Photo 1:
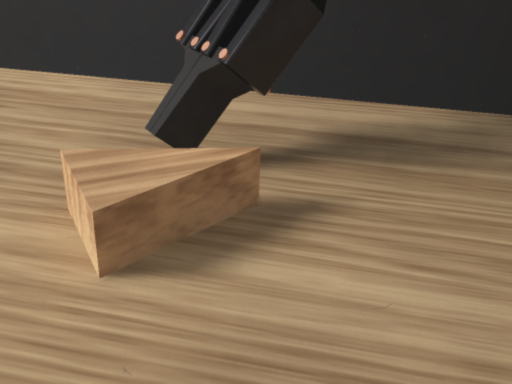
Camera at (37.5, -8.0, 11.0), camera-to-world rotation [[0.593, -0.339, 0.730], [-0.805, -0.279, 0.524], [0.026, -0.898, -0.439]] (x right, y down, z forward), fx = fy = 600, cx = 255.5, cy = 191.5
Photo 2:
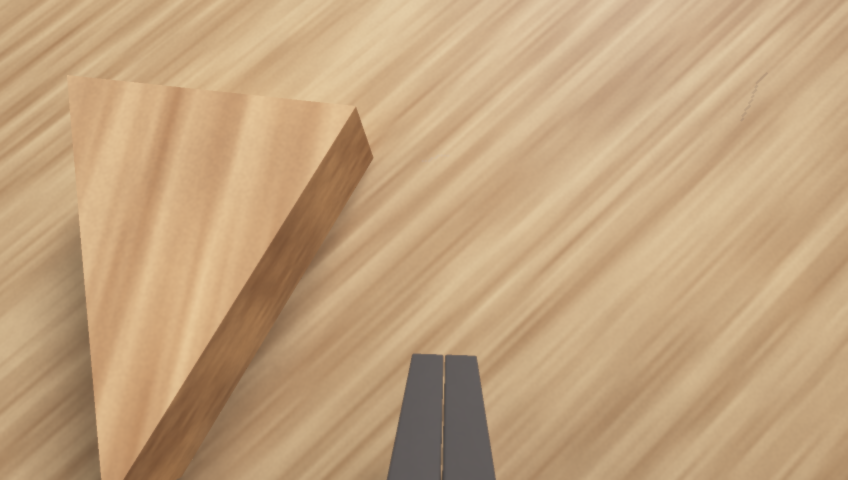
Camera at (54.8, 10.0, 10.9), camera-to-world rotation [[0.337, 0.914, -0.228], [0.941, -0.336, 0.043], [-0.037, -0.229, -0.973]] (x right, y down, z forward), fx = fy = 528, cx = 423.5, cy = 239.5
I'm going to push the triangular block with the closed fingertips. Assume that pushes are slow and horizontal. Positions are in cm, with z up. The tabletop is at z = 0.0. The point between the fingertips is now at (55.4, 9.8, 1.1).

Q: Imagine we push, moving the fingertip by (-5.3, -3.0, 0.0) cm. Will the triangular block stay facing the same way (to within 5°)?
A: No

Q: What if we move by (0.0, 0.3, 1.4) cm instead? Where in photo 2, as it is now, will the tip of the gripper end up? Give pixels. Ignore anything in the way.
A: (462, 402)

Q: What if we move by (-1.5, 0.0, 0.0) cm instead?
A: (415, 323)

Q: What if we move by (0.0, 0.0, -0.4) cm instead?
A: (442, 400)

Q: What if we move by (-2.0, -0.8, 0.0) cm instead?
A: (364, 313)
